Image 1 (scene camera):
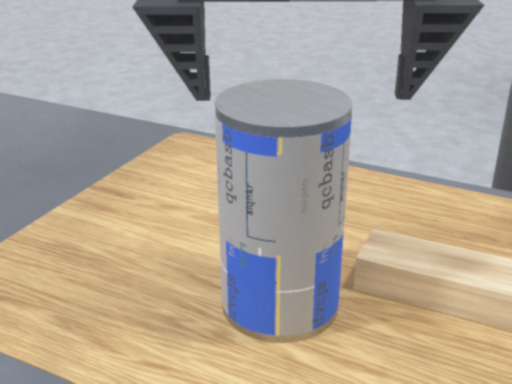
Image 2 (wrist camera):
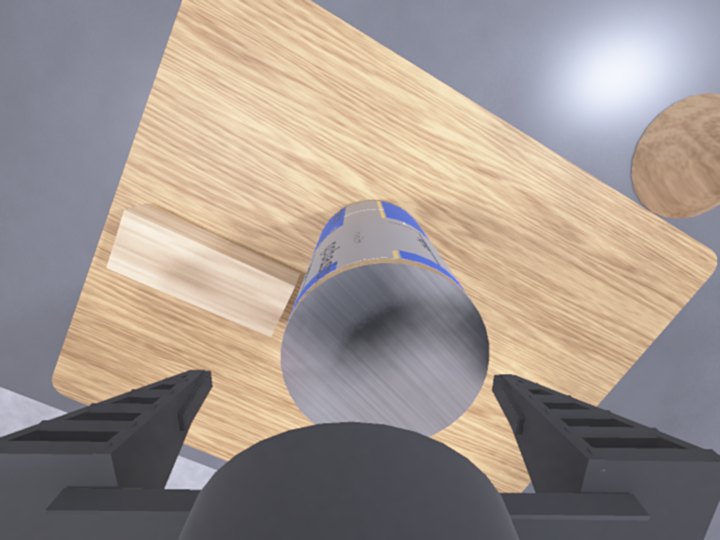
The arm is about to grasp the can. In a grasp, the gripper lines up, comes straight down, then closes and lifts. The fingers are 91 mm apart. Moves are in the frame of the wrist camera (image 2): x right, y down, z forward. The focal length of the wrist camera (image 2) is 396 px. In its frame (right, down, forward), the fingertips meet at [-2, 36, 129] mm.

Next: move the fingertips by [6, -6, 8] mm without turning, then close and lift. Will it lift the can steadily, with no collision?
Yes

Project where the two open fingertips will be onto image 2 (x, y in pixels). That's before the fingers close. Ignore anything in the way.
[238, 353] and [502, 357]

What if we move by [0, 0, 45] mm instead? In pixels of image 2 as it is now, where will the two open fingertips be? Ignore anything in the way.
[251, 349] and [457, 352]

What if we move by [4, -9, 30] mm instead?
[249, 335] and [476, 339]

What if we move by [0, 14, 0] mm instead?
[212, 420] and [492, 424]

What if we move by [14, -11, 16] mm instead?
[266, 335] and [515, 339]
